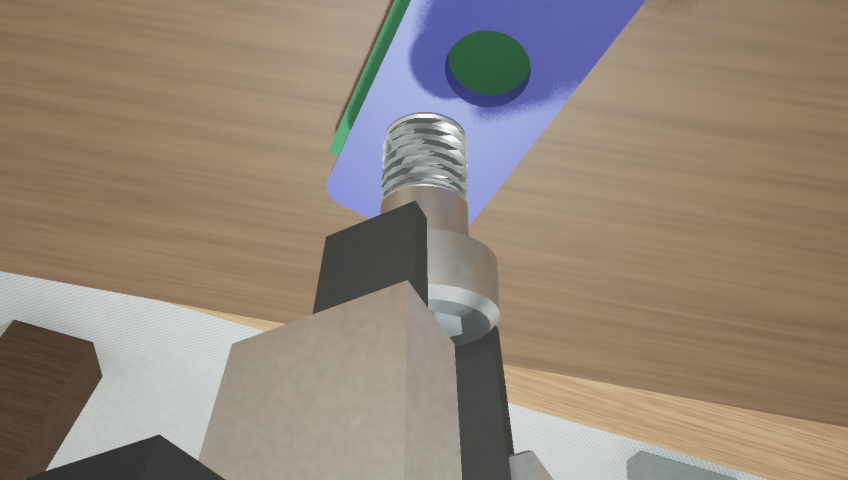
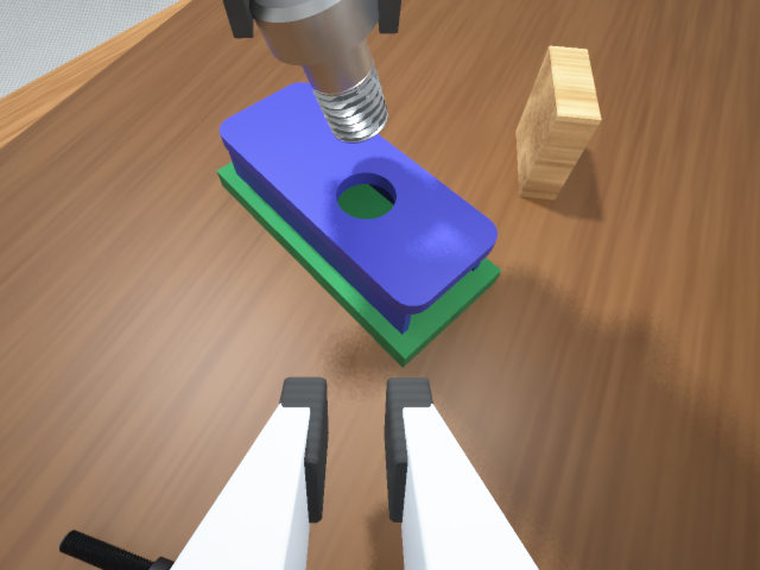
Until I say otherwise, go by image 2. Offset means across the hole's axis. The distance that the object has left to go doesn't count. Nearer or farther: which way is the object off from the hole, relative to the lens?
Farther

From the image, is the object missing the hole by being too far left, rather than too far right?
Yes

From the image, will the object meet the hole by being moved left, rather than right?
No

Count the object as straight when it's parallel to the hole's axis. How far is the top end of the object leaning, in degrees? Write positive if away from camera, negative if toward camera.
-3°

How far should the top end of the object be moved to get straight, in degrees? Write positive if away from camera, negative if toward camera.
+3°

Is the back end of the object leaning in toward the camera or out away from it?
toward

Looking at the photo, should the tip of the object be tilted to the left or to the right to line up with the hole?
To the left.
